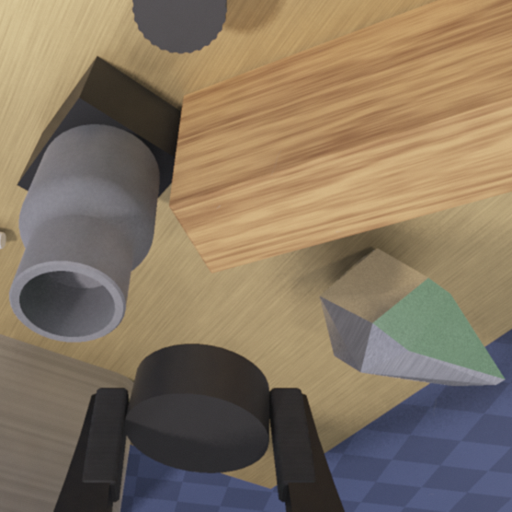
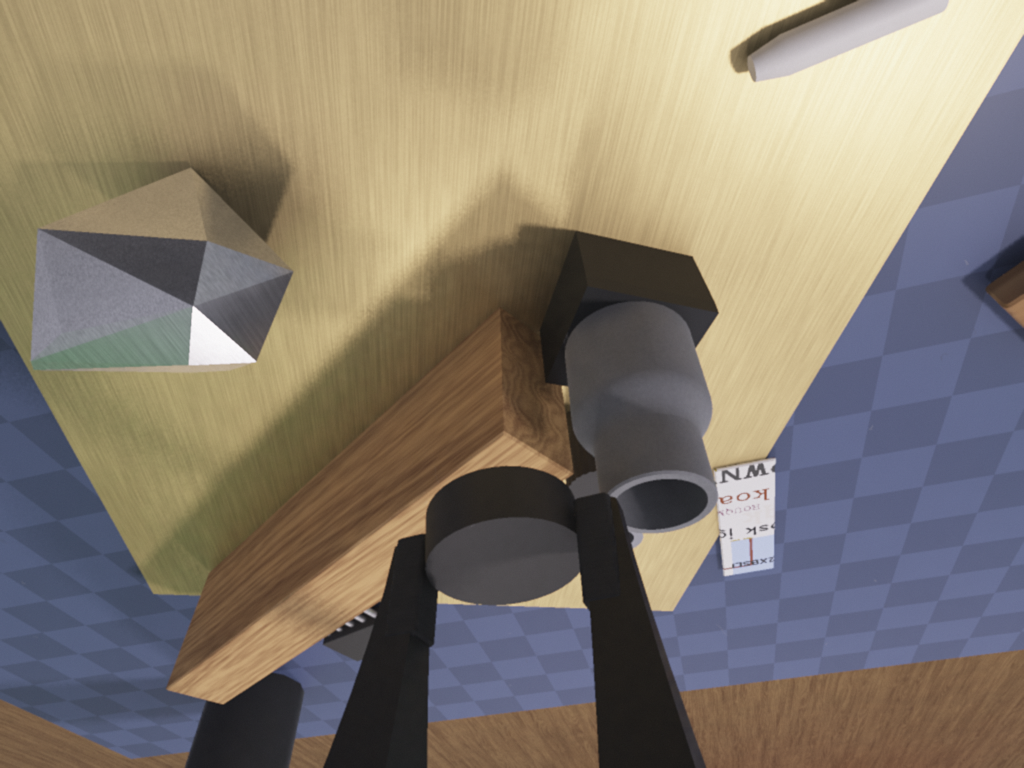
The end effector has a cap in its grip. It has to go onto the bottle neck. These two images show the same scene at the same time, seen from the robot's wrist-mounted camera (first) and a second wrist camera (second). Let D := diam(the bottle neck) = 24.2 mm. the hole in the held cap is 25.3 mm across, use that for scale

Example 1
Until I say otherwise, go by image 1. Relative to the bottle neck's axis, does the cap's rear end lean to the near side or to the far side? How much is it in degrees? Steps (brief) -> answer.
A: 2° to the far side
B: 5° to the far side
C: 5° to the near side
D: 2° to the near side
If it were straight, the cap would be seen about 55° from end-on
It's seen about 57° from end-on
Its rear end leans 57 - 55 = 2° to the far side, so its leading end points to the near side
So: A
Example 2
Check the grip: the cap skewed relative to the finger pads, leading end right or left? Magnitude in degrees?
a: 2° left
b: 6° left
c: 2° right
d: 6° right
d
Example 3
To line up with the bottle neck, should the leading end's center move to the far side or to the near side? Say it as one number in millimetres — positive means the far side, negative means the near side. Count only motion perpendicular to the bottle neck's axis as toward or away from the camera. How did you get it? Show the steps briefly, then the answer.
Image 1: leading end at x=201, y=385, bottle neck at x=67, y=305
Image 2: leading end at x=501, y=513, bottle neck at x=659, y=505
Let g be the gap along the axis, d the offset away from image 1's camera, and s the offset to the right in image 1
s ≈ 30.4 mm
In image 1 it looks 10.6 mm out along the axis: 0.76 g + 0.65 d - 0.11 s = 10.6
In image 2 it looks -3.2 mm out along the axis: 0.86 g - 0.51 d - 0.01 s = -3.2
Solving: g = 5.5 mm, d = 15.0 mm
So: -15.0
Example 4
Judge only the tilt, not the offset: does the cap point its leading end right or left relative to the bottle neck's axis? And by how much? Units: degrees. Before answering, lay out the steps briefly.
Leading end at x=201, y=385
10 mm back along its center line: x=196, y=429
If it were straight, that would be at x=202, y=429
The difference has a component of 5.2 px left
At about 4.88 px/mm, that's 5.2 / 4.88 = 1.1 mm
Its rear end leans asin(1.1 / 10) = 6° that way, so its leading end points right
So: Right, 6°
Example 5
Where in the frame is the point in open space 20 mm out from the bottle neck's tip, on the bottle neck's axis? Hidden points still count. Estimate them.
x=45, y=391
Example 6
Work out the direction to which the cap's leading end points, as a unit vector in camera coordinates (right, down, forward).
[0.11, -0.57, 0.82]
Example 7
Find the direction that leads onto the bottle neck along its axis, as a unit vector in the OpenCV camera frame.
[0.00, -0.54, 0.84]
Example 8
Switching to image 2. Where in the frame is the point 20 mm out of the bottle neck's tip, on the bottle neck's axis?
x=678, y=598
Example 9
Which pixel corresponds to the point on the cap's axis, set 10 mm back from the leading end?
x=506, y=558
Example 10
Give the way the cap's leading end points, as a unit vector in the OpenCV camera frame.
[-0.09, -0.67, 0.74]
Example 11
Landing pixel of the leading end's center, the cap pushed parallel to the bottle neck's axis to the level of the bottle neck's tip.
x=501, y=489
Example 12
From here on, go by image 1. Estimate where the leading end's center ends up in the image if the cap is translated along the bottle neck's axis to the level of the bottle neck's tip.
x=201, y=363
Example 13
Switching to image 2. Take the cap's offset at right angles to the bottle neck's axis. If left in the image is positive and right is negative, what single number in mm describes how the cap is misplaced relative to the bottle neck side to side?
+31.9 mm
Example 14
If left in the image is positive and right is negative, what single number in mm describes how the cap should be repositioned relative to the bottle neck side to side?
-31.9 mm
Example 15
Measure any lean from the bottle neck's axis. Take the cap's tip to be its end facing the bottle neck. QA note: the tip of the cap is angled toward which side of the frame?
Left
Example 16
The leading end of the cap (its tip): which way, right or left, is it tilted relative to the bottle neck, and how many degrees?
Left, 6°
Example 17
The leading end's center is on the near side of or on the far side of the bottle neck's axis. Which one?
Near side
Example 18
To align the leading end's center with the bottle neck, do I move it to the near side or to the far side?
Far side
